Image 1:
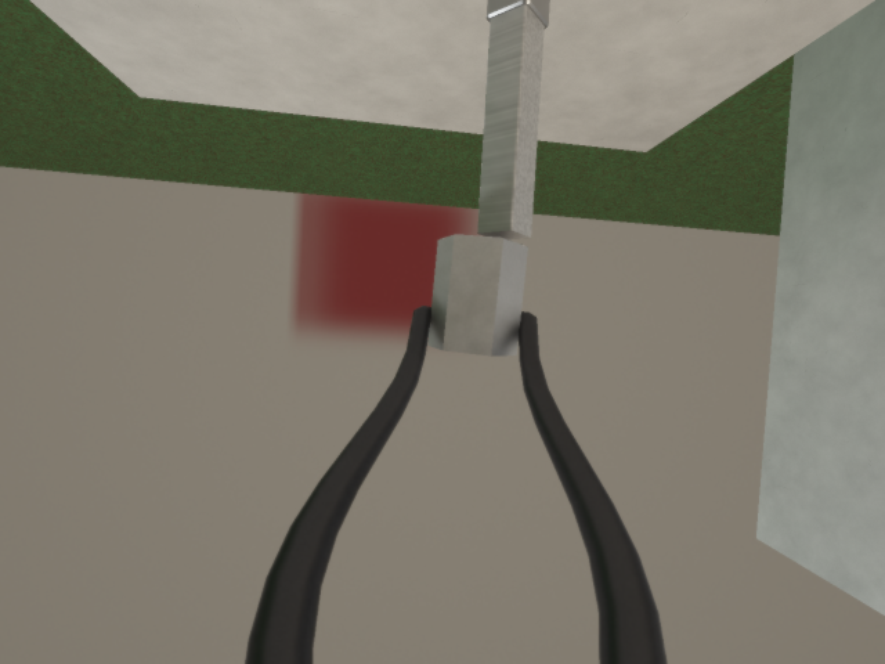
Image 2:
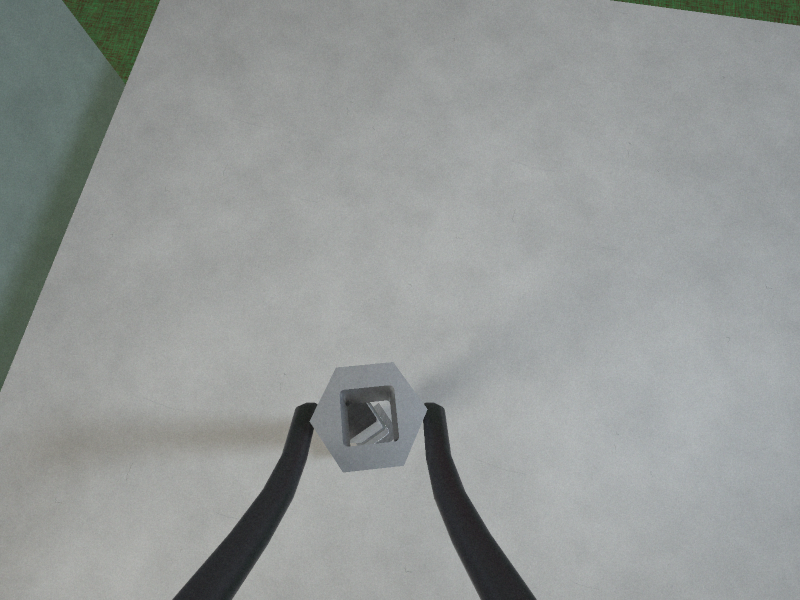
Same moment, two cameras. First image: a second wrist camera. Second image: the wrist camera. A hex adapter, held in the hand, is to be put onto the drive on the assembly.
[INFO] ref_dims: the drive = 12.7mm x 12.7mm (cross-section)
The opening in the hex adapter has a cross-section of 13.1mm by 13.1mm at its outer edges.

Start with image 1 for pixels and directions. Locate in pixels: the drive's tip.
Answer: (504, 235)
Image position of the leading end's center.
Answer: (482, 242)
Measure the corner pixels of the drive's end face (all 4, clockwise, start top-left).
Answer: (476, 233), (511, 230), (532, 238), (497, 240)
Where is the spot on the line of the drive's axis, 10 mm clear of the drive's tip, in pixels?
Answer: (502, 267)
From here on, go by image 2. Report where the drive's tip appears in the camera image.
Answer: (349, 414)
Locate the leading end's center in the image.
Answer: (370, 424)
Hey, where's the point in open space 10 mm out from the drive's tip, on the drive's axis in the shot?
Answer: (346, 412)
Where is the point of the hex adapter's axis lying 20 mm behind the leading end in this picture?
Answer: (369, 419)
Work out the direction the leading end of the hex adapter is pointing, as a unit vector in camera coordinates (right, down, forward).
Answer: [-0.04, 0.30, 0.95]
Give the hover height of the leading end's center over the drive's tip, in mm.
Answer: 3.0
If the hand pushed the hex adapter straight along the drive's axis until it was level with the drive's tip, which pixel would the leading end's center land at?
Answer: (371, 424)
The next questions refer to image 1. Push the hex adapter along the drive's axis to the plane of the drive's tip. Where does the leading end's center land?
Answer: (483, 232)
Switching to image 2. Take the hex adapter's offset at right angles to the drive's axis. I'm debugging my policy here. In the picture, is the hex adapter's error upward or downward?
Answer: Downward
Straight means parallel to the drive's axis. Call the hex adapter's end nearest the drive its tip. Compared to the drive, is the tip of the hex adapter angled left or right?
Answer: Left.
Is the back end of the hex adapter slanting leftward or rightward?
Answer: It slants rightward.
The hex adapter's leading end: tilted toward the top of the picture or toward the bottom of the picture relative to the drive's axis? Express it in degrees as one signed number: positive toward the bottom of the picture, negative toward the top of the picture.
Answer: 1
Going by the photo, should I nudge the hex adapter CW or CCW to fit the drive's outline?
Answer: Nudge it 29° CCW.
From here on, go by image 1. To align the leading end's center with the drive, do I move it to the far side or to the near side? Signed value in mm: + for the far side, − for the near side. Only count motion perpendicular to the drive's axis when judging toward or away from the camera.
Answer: 3.1
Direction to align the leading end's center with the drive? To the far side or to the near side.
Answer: Far side
